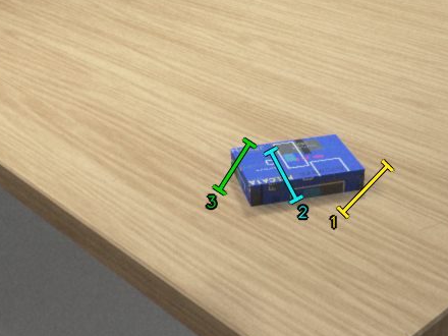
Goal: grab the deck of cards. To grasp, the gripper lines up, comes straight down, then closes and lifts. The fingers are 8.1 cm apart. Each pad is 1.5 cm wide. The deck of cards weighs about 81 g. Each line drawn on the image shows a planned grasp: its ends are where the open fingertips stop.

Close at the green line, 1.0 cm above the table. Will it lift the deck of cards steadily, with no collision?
No
